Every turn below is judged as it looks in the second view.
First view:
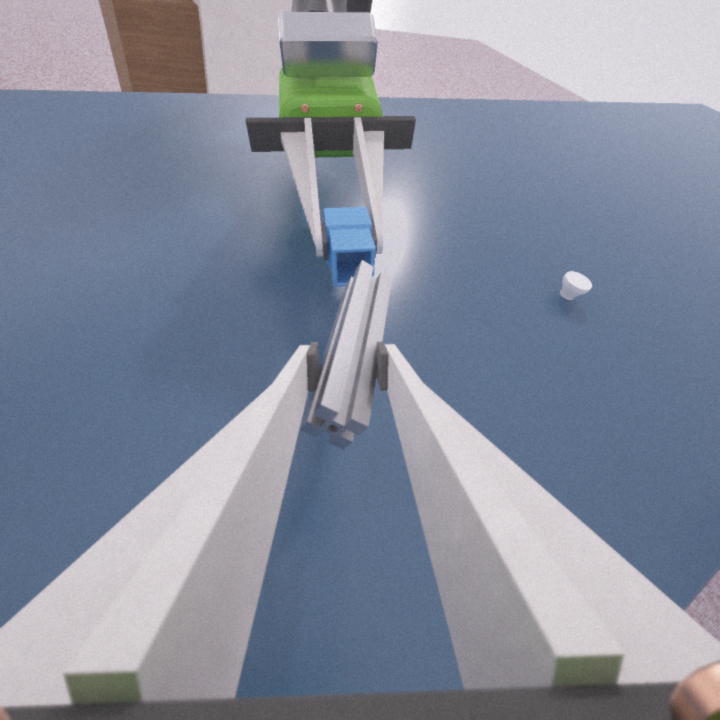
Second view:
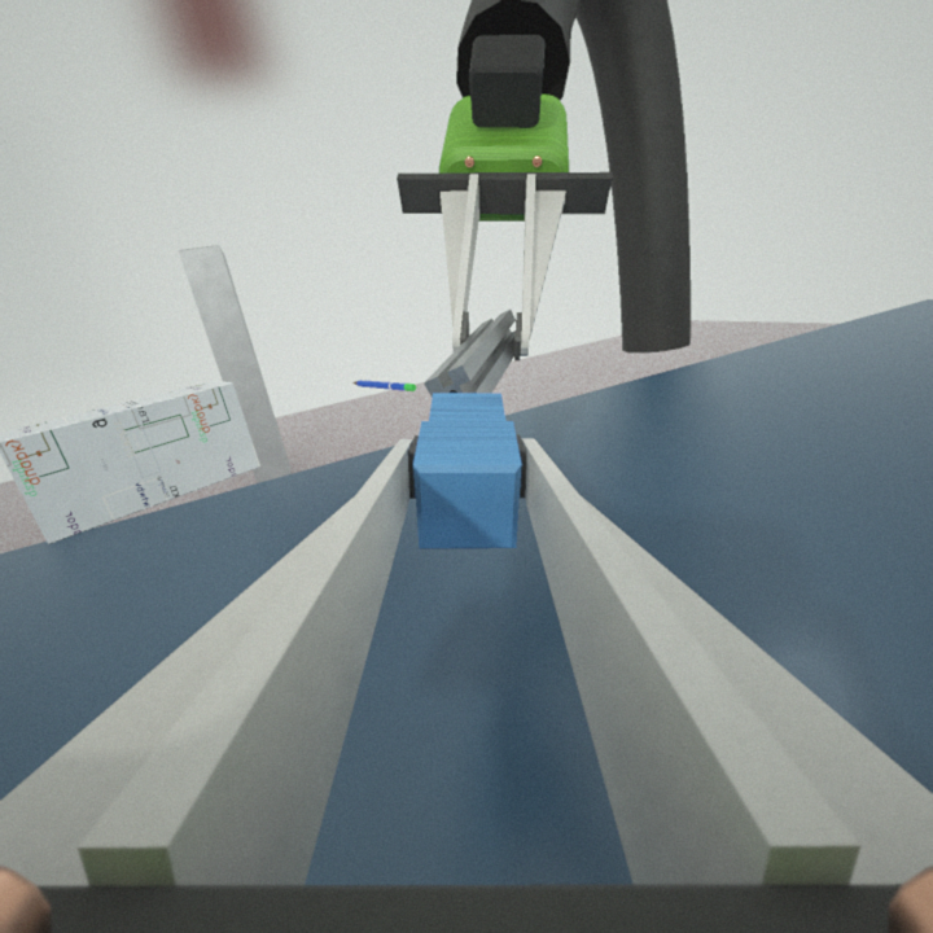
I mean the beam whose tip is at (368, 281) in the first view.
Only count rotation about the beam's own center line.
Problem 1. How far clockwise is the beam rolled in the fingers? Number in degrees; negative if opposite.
-29
